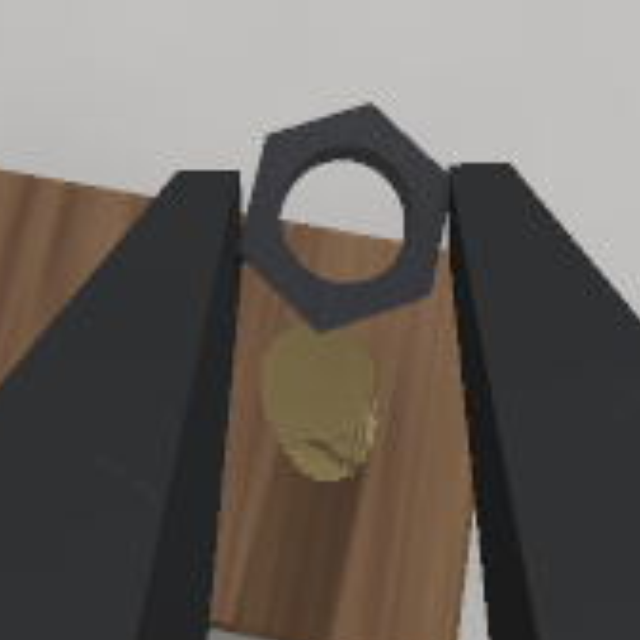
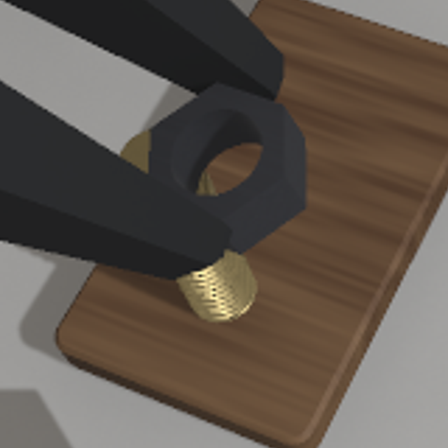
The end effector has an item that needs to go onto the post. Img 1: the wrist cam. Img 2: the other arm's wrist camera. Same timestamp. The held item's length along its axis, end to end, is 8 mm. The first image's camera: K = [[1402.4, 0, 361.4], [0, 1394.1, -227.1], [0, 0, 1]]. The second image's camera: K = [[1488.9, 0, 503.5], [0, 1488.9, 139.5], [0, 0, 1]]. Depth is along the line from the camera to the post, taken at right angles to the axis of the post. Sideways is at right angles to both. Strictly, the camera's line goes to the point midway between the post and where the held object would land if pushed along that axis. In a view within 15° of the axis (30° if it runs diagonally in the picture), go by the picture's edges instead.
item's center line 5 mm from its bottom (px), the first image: (345, 217)
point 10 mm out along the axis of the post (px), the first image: (311, 357)
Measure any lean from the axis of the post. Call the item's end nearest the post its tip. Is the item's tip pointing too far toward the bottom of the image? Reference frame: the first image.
No
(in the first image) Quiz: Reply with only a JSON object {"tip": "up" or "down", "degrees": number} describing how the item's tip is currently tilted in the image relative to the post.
{"tip": "up", "degrees": 7}
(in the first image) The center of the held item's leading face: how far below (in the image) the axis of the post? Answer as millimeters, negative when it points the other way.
-12.1
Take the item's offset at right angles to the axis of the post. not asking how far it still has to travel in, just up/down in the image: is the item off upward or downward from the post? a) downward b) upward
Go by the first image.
b
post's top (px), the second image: (155, 160)
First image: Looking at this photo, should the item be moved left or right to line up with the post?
It should be moved left.
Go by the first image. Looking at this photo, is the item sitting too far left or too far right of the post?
It's sitting too far right.
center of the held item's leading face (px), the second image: (241, 185)
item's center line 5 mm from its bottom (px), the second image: (226, 165)
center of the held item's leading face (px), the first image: (342, 224)
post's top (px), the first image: (316, 376)
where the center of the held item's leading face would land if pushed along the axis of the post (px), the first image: (342, 229)
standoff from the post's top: 2.0 mm
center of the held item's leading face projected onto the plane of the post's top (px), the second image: (245, 193)
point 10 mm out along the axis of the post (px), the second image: (133, 116)
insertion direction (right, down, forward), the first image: [0.01, 0.52, 0.85]
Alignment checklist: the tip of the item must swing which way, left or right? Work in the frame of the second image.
left
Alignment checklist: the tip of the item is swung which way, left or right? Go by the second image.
right
